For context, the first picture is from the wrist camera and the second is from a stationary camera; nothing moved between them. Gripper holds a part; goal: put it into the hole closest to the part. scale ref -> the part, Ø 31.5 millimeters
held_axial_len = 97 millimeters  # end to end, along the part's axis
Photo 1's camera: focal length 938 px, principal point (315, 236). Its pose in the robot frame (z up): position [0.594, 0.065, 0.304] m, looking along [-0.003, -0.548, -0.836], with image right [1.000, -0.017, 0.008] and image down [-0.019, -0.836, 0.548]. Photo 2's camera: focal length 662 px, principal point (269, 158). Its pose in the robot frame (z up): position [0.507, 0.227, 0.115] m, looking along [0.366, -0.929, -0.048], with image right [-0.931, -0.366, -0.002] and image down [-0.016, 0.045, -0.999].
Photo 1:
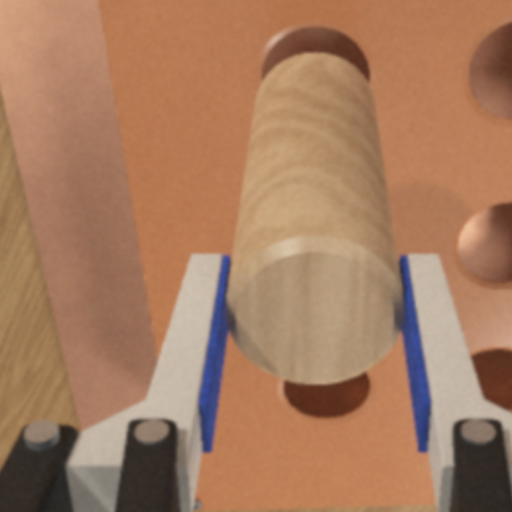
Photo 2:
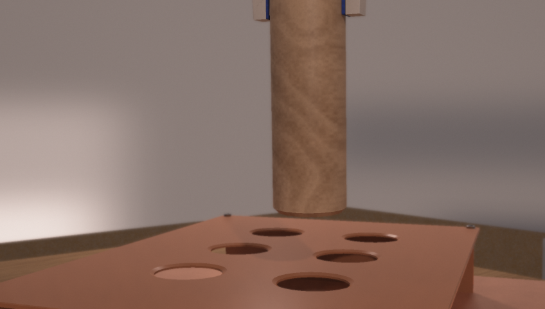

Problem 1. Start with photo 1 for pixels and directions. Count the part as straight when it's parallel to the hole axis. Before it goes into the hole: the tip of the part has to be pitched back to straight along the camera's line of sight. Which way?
Toward the lens

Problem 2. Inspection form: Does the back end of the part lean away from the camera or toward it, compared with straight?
The back end leans 3° toward the camera.

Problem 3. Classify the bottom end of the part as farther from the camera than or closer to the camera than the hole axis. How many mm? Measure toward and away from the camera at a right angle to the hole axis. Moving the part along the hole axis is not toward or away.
6.1 mm closer

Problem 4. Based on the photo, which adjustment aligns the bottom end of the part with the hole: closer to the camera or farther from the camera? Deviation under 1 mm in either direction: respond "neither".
farther

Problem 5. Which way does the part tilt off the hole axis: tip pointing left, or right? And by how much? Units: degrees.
0°

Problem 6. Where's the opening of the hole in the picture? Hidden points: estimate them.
(315, 80)

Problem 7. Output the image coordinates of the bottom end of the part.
(315, 107)

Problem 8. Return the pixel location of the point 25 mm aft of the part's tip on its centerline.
(315, 147)

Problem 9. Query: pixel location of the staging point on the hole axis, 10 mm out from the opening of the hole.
(316, 94)

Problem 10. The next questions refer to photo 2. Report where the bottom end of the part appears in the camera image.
(309, 210)

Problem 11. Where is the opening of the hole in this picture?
(313, 281)

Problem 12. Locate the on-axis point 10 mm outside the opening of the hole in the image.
(313, 258)

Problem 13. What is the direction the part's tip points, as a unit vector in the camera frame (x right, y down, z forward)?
[0.02, 0.99, 0.11]

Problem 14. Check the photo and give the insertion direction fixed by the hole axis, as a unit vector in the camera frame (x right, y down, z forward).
[0.00, 1.00, 0.05]

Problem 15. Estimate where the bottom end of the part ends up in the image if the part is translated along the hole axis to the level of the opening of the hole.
(309, 284)

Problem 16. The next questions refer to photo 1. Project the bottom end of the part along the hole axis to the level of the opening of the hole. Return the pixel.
(314, 60)

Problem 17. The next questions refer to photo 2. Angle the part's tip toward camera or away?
toward

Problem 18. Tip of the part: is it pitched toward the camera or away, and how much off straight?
Away, 3°
